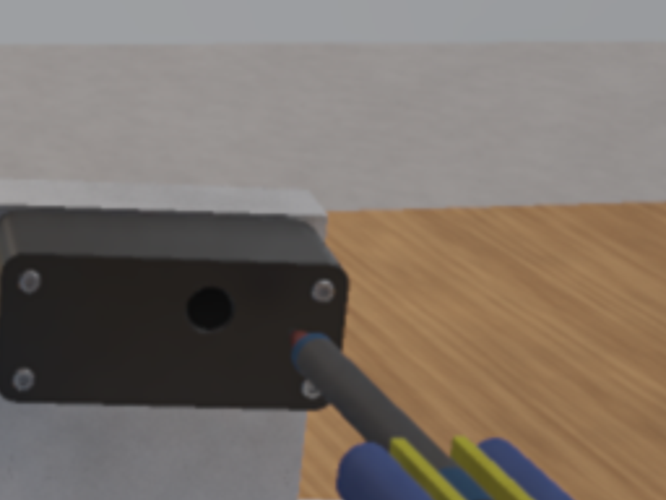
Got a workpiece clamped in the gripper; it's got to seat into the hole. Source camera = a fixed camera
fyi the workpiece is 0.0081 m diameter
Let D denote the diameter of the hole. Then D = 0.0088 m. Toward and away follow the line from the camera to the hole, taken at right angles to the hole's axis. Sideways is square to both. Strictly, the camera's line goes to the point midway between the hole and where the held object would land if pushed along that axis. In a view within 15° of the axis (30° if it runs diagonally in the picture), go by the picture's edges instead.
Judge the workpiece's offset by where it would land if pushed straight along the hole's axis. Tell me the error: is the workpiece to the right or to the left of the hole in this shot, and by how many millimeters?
To the right, 11.5 millimeters

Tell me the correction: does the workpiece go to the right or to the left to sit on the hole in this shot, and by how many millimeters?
To the left, 11.5 millimeters

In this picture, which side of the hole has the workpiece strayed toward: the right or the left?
It has strayed toward the right.

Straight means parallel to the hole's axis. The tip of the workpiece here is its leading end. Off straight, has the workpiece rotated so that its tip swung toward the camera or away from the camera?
Toward the camera

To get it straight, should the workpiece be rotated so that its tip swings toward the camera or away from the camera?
Away from the camera

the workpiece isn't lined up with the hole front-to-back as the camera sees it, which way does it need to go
forward, toward the camera

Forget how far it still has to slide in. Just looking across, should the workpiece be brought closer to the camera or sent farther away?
closer

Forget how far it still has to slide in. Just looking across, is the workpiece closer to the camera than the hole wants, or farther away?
farther away

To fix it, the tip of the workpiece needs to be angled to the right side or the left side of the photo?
It needs to be angled to the right side.

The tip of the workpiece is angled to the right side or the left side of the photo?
It is angled to the left side.

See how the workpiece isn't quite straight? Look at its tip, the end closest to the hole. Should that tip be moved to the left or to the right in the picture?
Right
